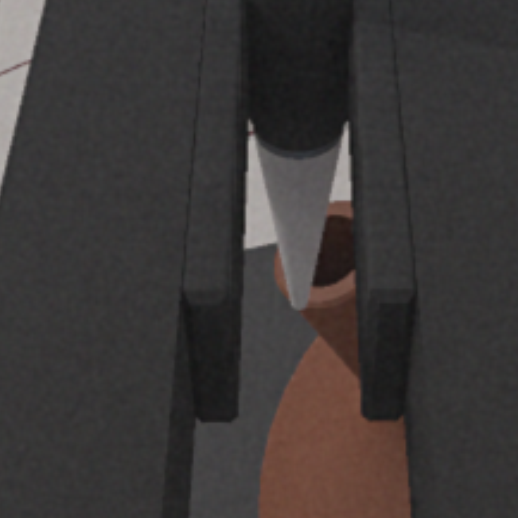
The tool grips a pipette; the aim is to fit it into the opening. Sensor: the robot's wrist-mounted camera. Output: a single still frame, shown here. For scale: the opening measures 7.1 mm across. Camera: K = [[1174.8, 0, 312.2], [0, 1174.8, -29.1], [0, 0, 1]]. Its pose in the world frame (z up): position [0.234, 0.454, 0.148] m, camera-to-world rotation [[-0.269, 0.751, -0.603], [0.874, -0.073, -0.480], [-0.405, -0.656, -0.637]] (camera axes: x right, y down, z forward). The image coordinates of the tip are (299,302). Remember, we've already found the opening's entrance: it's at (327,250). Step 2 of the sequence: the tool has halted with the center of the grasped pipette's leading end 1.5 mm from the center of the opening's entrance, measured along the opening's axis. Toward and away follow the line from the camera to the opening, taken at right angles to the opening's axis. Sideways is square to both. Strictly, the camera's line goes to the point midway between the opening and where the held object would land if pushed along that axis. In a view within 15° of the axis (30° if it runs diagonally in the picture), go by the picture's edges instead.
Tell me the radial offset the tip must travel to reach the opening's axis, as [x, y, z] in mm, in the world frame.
[-5.8, 0.2, 0.0]
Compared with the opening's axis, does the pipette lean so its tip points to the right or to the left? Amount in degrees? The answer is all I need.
22° left
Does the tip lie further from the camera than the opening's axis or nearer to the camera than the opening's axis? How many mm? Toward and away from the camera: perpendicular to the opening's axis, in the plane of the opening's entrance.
3 mm nearer
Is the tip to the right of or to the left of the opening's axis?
left
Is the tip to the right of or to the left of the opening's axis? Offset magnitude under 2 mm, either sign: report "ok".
left
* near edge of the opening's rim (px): (348,275)
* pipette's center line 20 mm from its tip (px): (298,144)
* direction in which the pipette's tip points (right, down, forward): [-0.01, 0.76, 0.65]
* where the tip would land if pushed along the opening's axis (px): (306,311)
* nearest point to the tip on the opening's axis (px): (320,241)
